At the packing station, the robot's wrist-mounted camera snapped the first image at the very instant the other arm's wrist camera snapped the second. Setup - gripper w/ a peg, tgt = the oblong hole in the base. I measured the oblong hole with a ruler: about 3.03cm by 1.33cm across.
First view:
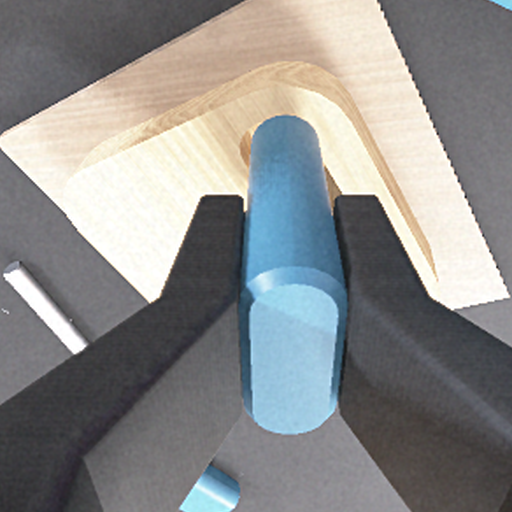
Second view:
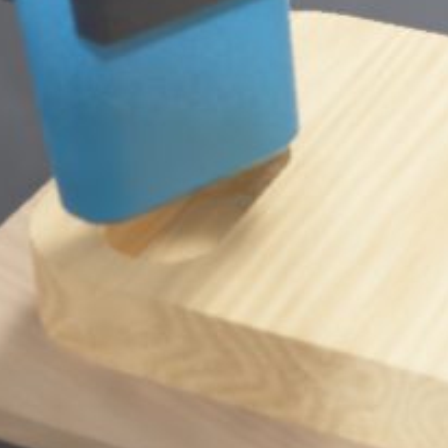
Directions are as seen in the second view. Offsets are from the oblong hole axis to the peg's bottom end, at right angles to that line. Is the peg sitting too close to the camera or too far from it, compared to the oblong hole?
Too close
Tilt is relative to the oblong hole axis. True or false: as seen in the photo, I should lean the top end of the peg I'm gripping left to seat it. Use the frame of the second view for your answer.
False
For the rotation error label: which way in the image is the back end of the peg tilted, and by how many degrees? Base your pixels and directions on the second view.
Left, 7°
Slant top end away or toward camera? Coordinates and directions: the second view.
toward
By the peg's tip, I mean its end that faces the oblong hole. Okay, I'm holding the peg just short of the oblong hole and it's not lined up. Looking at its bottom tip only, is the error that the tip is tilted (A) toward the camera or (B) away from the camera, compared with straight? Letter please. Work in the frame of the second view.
A
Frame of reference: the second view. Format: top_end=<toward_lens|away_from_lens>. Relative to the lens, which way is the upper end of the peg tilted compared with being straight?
top_end=away_from_lens
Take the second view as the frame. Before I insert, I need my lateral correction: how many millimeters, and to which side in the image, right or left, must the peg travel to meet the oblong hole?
2 mm, right
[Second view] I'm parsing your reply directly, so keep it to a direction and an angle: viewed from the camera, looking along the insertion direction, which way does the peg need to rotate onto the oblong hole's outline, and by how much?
counterclockwise 29°
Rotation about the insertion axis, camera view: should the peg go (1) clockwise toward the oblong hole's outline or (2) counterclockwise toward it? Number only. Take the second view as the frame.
2
